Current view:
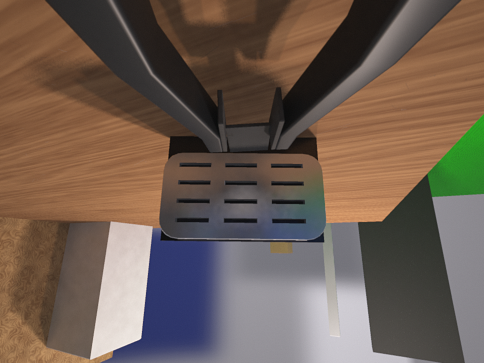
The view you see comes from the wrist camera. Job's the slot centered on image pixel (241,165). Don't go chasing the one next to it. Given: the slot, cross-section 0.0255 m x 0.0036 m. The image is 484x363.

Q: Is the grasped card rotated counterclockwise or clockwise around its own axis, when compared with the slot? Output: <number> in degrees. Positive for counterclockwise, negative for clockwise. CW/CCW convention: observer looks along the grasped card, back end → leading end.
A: 3
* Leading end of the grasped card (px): (248, 149)
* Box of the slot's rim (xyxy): [225, 163, 257, 167]
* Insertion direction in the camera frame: [0.00, 0.26, 0.96]
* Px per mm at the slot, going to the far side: 1.2
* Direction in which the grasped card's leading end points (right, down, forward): [0.04, 0.27, 0.96]
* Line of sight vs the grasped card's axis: 23 degrees
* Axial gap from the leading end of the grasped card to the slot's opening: 38.5 mm
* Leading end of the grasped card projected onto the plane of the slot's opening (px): (247, 168)
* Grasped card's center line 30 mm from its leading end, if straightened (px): (250, 127)
